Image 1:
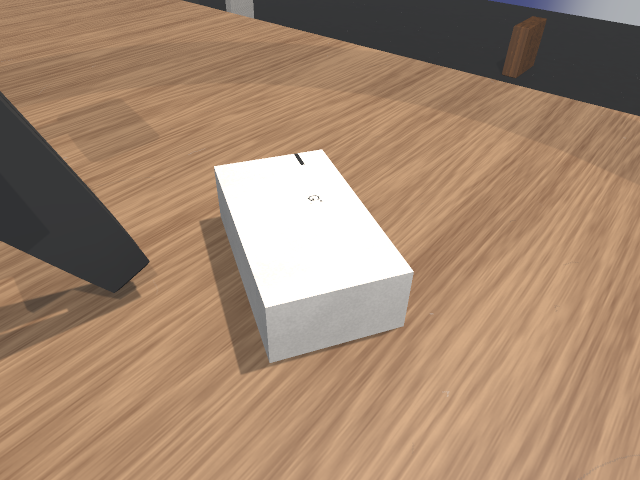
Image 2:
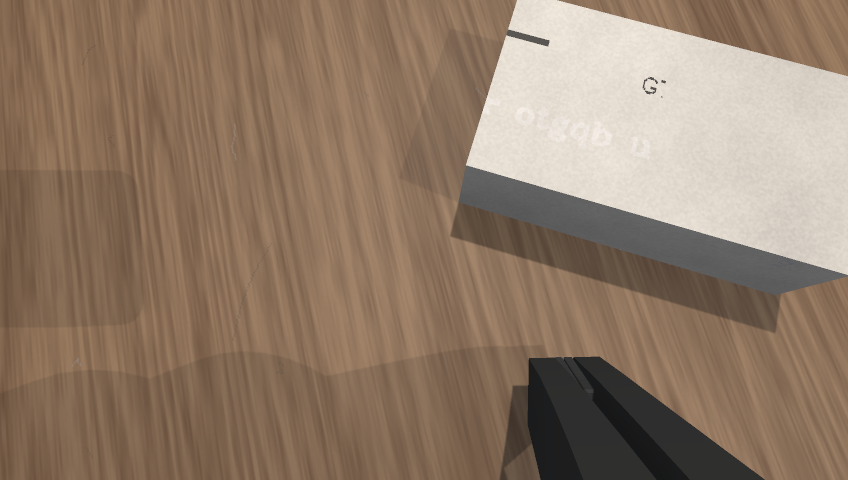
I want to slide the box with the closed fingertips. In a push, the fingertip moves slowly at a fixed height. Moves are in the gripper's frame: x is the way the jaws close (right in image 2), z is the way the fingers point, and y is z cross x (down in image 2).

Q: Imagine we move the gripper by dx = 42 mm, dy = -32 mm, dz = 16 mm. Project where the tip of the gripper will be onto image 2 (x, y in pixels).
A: (724, 226)

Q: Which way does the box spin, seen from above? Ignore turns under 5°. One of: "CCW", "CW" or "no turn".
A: CCW
